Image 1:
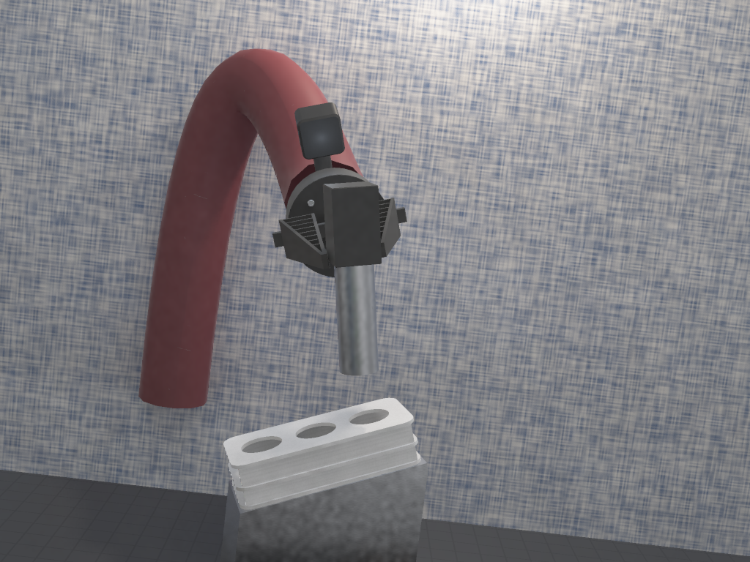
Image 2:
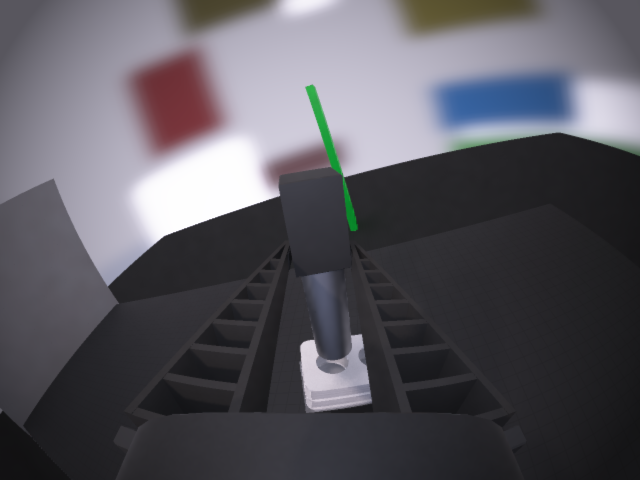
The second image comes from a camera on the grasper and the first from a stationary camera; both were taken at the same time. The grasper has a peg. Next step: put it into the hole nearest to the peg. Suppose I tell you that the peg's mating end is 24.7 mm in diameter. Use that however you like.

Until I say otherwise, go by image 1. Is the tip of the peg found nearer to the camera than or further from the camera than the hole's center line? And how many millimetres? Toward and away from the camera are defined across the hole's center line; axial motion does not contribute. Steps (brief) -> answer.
Image 1: tip at (359, 370), hole at (368, 416)
Image 2: tip at (334, 347), hole at (332, 361)
Let g be the gap along the axis, d the offset away from image 1's camera, and s the offset to the right in image 1
s ≈ -0.5 mm
In image 1 it looks 29.5 mm out along the axis: 0.94 g + 0.33 d = 29.5
In image 2 it looks 10.3 mm out along the axis: 0.66 g - 0.75 d - 0.02 s = 10.3
Solving: g = 27.7 mm, d = 10.6 mm
=> Further, 10.6 mm

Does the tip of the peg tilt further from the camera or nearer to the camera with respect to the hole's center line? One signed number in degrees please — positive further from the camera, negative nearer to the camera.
-1
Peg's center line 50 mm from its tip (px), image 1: (355, 292)
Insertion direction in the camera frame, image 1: [0.18, 0.96, 0.21]
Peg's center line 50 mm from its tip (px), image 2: (325, 288)
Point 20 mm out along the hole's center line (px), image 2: (333, 344)
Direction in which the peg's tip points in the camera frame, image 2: [0.14, 0.91, 0.39]
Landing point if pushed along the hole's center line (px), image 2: (332, 371)
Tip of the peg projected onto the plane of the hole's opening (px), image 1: (367, 411)

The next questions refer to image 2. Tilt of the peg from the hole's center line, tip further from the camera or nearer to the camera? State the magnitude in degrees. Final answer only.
Further, 1 deg
